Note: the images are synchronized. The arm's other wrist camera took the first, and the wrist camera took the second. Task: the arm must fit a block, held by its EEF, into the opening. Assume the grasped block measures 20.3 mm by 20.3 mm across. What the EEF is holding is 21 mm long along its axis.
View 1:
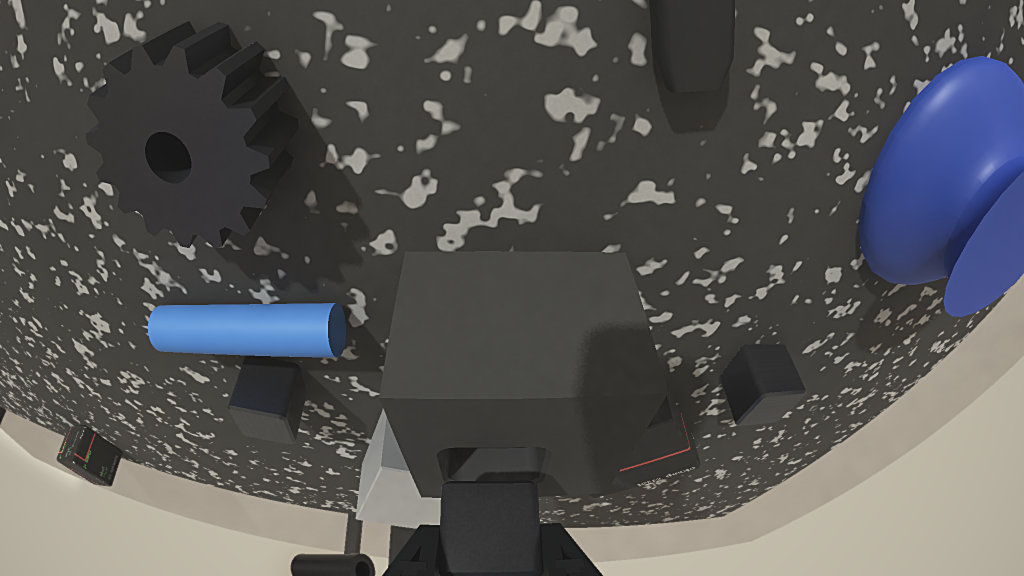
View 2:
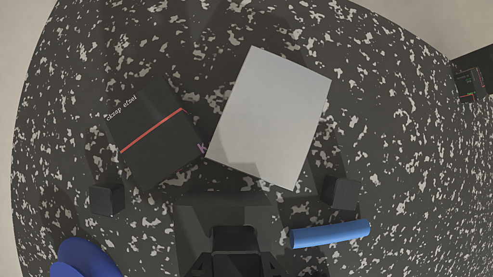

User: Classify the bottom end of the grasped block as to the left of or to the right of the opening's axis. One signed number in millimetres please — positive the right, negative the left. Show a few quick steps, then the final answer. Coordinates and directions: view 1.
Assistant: Leading end at [489, 494], opening at [494, 469]
Gap along the axis ≈ 6.2 mm
Pushed straight in, it lands at [489, 469]
Its miss has a component of 5.0 px to the left
Scale that way ≈ 4.33 px/mm
Offset = 5.0 / 4.33 = 1.2 mm
Answer: -1.2

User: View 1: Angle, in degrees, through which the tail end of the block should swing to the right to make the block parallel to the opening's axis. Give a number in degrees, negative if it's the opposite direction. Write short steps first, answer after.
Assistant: Leading end at [489, 494]
10 mm back along its center line: [490, 536]
If it were straight, that would be at [490, 536]
The difference has a component of 0.0 px to the left
At about 4.64 px/mm, that's 0.0 / 4.64 = 0.0 mm
Its tail end leans asin(0.0 / 10) = 0° that way
Answer: 0
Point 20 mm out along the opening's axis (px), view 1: [496, 552]
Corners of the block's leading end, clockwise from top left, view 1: [444, 480], [533, 480], [527, 505], [451, 506]
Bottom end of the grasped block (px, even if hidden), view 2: [235, 250]
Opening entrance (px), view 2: [233, 245]
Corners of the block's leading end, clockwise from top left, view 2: [216, 234], [254, 233], [254, 265], [218, 265]
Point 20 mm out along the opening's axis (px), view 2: [233, 265]
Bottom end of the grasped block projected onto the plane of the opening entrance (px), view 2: [235, 245]
